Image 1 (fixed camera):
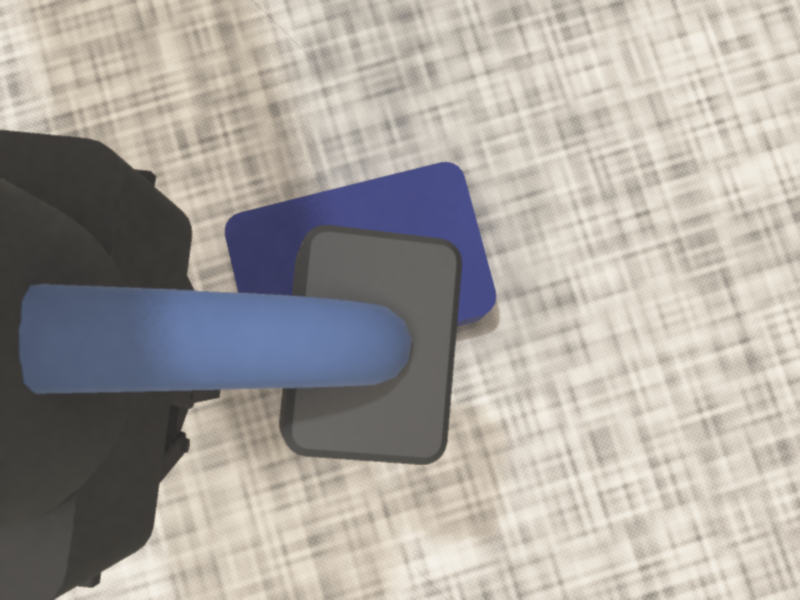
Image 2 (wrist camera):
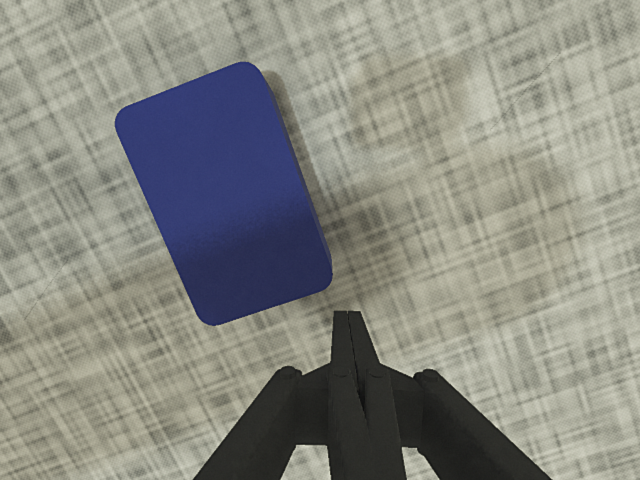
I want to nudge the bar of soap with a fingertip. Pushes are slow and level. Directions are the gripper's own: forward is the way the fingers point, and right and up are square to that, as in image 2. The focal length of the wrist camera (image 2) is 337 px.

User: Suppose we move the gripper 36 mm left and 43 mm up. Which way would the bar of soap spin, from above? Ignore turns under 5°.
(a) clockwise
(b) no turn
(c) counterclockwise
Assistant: b

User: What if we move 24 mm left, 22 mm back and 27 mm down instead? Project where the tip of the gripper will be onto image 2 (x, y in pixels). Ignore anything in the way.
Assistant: (286, 417)

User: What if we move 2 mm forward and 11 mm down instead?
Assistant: (345, 351)

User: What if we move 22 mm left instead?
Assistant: (297, 328)

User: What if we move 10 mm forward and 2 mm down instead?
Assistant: (345, 325)
